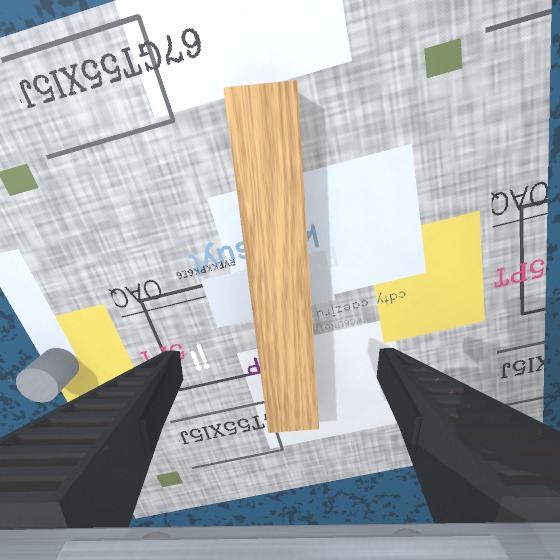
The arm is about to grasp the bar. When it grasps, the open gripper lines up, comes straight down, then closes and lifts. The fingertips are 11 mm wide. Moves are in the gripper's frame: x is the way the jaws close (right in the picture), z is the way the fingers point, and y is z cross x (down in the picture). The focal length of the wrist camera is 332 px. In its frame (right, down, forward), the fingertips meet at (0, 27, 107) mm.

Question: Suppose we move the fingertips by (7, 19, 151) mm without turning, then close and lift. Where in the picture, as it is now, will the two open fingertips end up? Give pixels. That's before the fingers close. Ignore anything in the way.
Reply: (247, 271) and (329, 270)

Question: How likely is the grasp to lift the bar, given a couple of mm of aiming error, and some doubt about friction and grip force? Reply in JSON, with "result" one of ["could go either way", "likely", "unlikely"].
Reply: {"result": "likely"}
